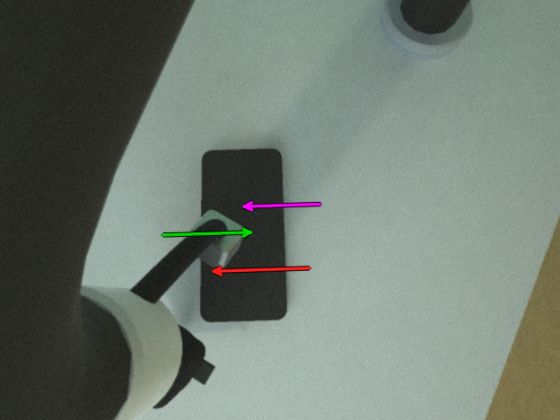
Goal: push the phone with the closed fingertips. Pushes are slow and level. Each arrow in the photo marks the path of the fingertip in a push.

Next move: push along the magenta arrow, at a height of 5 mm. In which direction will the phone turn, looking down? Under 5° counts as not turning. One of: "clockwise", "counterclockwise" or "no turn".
counterclockwise
